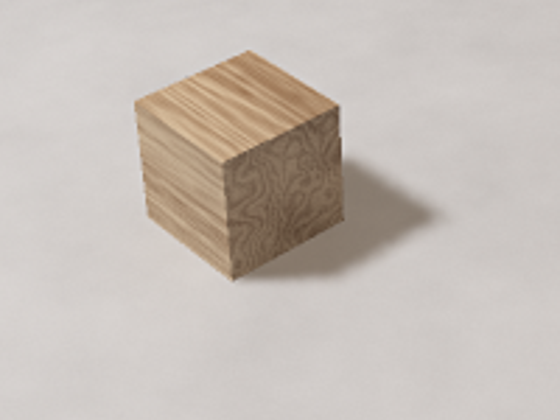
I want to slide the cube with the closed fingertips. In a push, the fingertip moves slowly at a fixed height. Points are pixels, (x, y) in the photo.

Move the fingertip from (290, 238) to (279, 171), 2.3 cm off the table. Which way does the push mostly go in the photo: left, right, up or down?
up

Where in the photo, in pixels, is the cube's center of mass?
(241, 162)

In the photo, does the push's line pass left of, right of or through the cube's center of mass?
Right of it

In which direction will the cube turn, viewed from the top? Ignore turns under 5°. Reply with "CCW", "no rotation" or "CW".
CCW
